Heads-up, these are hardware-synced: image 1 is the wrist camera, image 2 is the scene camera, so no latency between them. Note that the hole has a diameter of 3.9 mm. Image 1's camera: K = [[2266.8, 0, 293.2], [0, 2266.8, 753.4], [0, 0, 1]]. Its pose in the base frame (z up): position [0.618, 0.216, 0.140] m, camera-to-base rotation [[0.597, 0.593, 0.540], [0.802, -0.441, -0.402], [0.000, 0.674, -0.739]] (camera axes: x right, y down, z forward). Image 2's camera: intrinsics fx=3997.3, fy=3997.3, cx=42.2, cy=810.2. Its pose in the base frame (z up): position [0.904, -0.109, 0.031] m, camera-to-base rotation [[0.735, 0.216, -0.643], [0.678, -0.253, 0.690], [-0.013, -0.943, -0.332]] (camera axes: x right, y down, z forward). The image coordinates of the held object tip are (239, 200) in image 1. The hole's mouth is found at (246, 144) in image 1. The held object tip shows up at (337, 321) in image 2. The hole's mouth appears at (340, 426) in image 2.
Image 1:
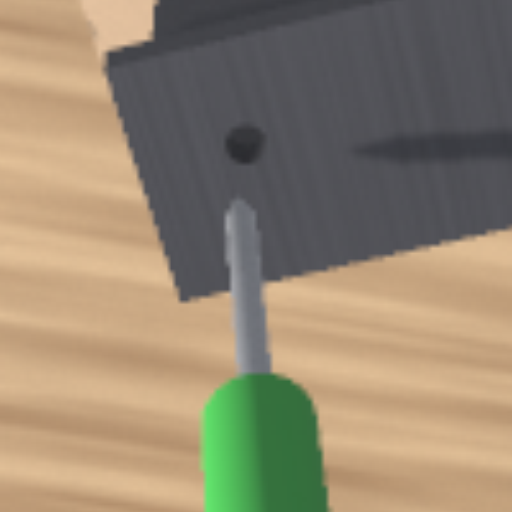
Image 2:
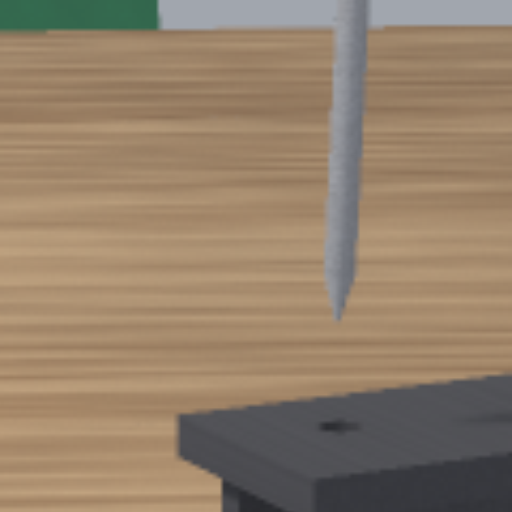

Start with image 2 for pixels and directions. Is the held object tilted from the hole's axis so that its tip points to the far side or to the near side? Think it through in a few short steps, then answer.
If it were straight, the held object would be seen about 78° from end-on
It's seen about 82° from end-on
Its rear end leans 82 - 78 = 4° to the far side, so its tip points to the near side
Answer: near side

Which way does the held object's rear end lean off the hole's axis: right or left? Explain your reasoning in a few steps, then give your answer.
Tip at (337, 321)
20 mm back along its center line: (349, 83)
If it were straight, that would be at (340, 85)
The difference has a component of 9.0 px right
At about 12.03 px/mm, that's 9.0 / 12.03 = 0.7 mm
Its rear end leans asin(0.7 / 20) = 2° that way, so its tip points left
Answer: right

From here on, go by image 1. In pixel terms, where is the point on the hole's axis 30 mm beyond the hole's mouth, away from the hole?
(240, 317)

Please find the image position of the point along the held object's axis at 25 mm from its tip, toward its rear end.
(251, 332)

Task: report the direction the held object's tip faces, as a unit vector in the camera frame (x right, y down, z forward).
[-0.06, -0.62, 0.78]

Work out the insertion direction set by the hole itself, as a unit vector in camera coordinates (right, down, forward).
[0.00, -0.67, 0.74]

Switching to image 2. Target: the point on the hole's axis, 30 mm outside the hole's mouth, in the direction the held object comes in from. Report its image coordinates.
(344, 75)

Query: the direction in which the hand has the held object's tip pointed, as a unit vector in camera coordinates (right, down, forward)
[-0.03, 0.97, 0.26]

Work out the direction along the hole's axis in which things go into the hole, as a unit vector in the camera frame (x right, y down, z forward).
[0.01, 0.94, 0.33]

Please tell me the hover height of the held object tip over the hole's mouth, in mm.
9.3 mm

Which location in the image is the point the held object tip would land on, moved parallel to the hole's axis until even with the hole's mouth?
(336, 428)

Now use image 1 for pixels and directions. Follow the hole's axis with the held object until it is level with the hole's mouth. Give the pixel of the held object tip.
(240, 150)

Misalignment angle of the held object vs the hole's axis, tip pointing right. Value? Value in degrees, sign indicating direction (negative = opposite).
-3

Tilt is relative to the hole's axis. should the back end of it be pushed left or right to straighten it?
left
